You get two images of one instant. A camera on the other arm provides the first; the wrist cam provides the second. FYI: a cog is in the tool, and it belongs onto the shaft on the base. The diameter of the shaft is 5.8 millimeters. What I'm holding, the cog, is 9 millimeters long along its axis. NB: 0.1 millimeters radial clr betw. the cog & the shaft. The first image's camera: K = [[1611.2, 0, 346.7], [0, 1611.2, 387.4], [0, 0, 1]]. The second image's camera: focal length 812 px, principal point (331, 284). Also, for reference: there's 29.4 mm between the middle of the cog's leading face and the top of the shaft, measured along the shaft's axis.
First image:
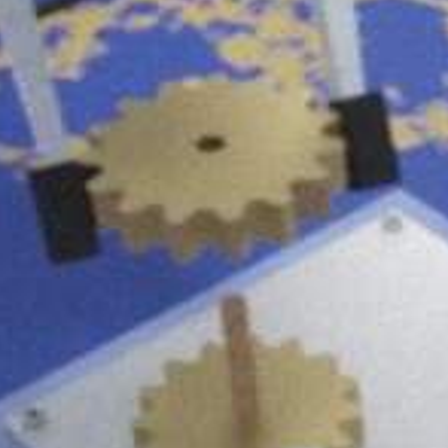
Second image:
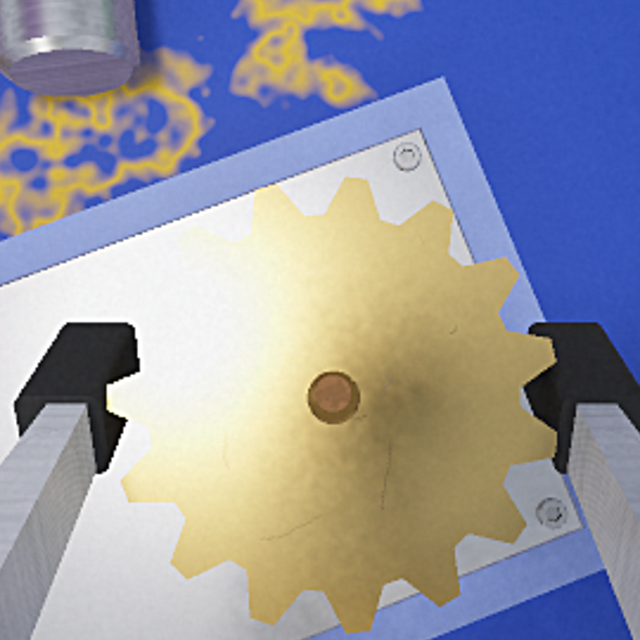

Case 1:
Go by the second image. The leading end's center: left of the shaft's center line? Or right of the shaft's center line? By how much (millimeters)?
0.0 mm
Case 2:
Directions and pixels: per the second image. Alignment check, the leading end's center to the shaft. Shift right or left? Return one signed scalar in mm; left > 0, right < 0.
0.0
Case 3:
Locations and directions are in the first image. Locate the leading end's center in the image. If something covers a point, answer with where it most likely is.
(216, 183)
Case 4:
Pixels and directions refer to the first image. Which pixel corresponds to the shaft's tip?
(232, 302)
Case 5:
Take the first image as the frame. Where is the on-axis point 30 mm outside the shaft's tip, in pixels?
(216, 181)
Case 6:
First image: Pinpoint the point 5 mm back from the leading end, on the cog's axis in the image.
(213, 161)
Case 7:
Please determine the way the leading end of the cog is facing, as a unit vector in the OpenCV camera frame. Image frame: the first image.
[0.06, 0.74, 0.66]
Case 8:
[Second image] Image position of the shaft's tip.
(333, 393)
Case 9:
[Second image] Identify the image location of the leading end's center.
(333, 396)
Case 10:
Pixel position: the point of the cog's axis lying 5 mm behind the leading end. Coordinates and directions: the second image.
(333, 396)
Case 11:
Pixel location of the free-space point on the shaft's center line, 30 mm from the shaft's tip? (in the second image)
(333, 396)
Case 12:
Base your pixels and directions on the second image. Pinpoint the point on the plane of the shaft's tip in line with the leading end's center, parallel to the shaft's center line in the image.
(332, 393)
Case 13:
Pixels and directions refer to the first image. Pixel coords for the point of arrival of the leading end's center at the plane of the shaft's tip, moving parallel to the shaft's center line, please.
(232, 302)
